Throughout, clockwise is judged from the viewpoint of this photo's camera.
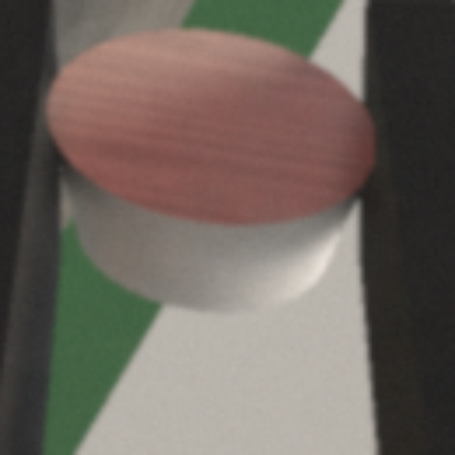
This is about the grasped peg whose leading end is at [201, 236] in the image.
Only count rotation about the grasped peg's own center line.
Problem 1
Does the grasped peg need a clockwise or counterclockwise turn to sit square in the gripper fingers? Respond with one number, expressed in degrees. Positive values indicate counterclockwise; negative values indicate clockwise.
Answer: +9
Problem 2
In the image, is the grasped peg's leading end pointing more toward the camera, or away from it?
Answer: away
